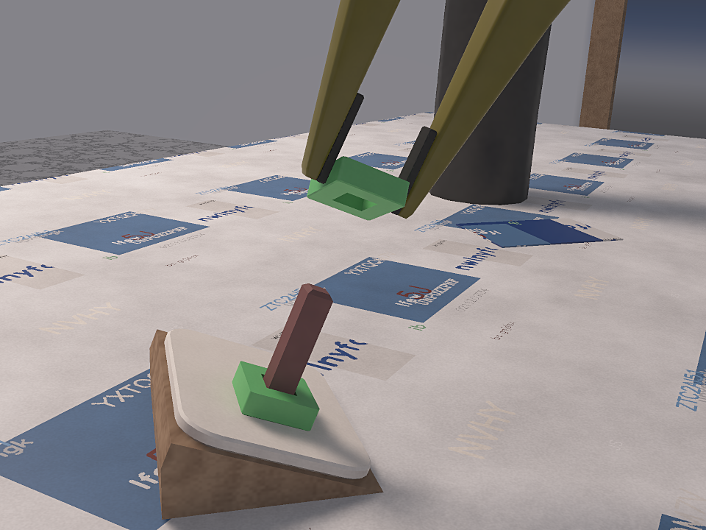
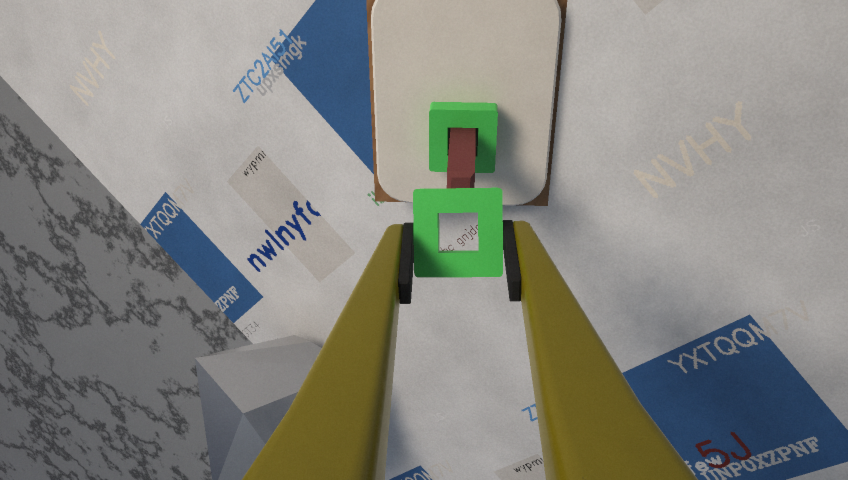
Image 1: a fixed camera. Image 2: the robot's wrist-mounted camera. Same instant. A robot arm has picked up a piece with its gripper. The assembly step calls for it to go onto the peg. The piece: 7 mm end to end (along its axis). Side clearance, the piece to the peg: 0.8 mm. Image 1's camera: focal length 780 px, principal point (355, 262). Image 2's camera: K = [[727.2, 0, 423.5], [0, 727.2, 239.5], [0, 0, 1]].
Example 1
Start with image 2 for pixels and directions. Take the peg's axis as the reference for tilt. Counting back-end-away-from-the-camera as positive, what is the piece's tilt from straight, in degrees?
-26.8 degrees

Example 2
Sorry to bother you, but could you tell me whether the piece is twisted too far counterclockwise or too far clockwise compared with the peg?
Counterclockwise

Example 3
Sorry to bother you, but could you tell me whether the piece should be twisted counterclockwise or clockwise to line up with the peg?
Clockwise

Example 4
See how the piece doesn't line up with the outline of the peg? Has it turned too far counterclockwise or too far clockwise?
counterclockwise

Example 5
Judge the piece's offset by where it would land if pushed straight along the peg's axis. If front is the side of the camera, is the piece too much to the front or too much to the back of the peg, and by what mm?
Too much to the front, 0.8 mm.

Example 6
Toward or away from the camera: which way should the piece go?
Away from the camera
